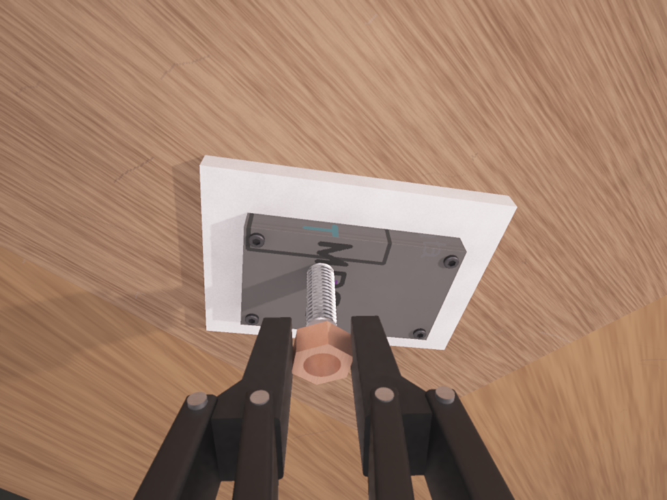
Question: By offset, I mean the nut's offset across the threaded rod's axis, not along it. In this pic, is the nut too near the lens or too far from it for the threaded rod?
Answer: Too near

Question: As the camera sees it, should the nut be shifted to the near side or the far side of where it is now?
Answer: the far side

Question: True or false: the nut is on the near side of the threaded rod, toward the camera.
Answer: True
